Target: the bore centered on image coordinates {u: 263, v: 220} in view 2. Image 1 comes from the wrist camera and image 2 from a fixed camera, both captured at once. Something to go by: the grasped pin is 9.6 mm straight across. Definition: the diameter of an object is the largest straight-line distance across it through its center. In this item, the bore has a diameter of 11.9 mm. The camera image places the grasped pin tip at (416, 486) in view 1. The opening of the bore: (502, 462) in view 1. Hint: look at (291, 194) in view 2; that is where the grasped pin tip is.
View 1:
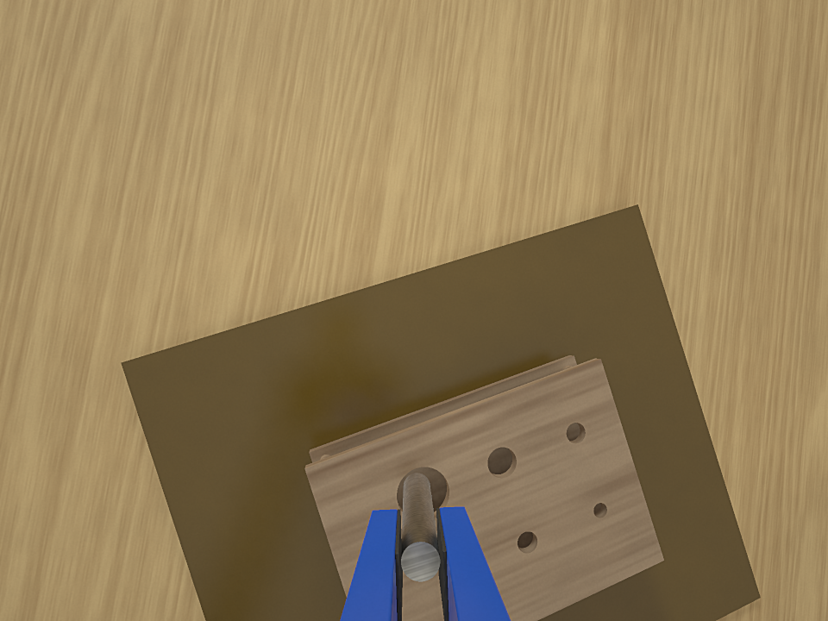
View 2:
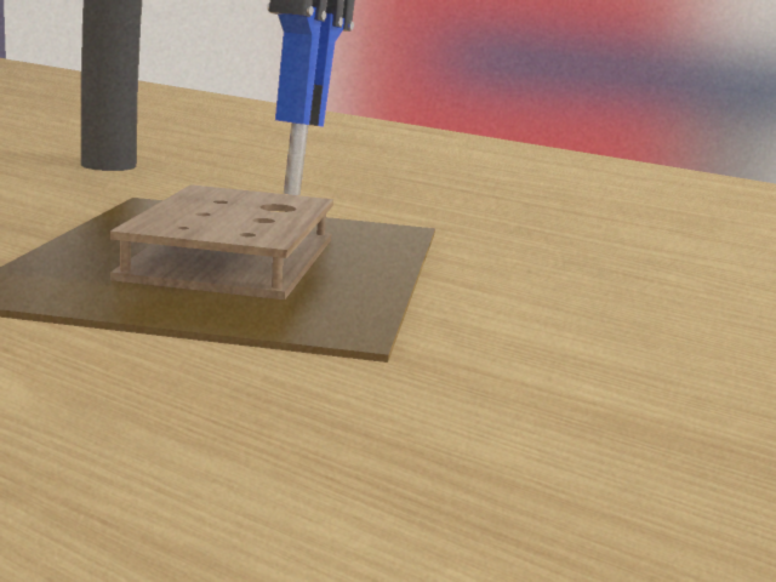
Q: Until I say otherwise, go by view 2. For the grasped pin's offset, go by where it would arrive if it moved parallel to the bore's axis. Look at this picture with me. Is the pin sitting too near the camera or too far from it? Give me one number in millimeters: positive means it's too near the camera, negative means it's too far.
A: -32 mm
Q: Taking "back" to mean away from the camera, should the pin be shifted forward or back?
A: forward
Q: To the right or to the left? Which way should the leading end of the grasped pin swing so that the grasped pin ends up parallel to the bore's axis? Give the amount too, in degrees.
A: Right, 4°
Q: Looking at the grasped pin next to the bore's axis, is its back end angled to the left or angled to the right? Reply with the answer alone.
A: Right
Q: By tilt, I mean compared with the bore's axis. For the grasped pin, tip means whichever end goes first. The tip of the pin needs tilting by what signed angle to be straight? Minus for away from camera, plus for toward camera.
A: -8°
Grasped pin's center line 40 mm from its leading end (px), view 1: (419, 542)
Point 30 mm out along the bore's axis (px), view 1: (536, 491)
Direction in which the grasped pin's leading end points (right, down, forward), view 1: [-0.01, 0.03, 1.00]
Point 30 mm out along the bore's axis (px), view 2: (266, 164)
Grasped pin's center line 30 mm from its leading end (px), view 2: (298, 140)
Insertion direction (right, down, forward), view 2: [-0.07, 0.95, 0.30]
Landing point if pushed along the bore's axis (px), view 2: (291, 208)
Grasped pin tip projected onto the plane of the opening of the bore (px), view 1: (413, 478)
